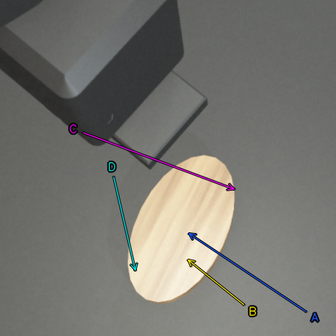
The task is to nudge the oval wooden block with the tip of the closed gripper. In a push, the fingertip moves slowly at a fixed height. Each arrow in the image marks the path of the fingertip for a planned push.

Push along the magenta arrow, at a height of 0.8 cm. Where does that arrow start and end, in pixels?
From (83, 132) to (233, 189)

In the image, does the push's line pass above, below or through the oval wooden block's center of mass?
Above it

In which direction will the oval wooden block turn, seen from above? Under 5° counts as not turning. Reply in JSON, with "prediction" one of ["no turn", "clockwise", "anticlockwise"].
{"prediction": "clockwise"}
